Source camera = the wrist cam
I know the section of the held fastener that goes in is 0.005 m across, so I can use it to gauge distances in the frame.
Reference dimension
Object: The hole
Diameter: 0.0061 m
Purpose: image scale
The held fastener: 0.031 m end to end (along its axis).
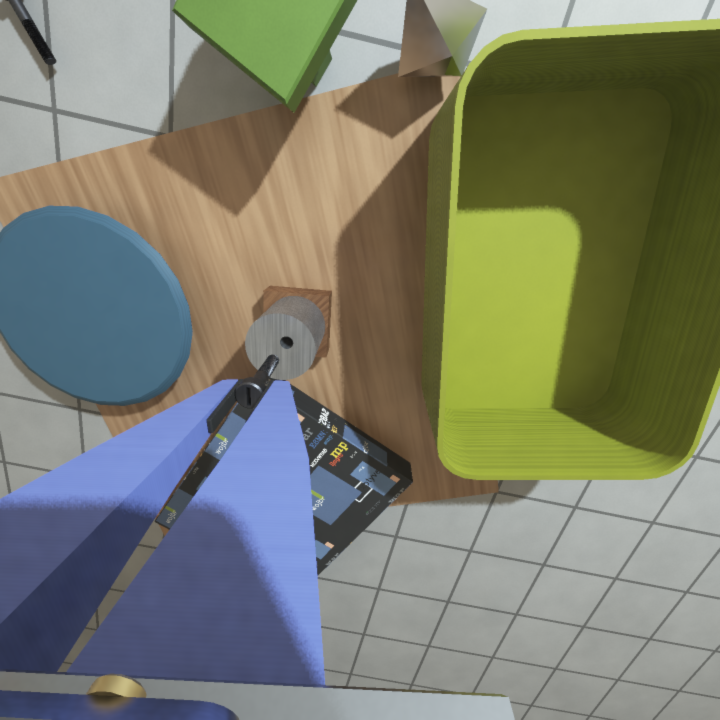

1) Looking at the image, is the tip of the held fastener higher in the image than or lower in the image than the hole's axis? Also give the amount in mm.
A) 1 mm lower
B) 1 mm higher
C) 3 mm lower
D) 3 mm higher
B
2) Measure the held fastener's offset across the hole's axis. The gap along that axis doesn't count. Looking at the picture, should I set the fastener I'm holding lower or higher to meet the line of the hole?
lower
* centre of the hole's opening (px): (286, 342)
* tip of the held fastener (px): (273, 360)
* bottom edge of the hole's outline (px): (287, 348)
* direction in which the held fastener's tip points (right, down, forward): [0.04, -0.37, 0.93]
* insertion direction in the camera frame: [0.04, -0.37, 0.93]
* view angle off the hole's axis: 23 degrees
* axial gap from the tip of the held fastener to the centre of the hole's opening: 24 mm
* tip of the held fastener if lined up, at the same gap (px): (273, 362)
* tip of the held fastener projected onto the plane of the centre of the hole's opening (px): (286, 340)
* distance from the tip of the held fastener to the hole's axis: 1 mm
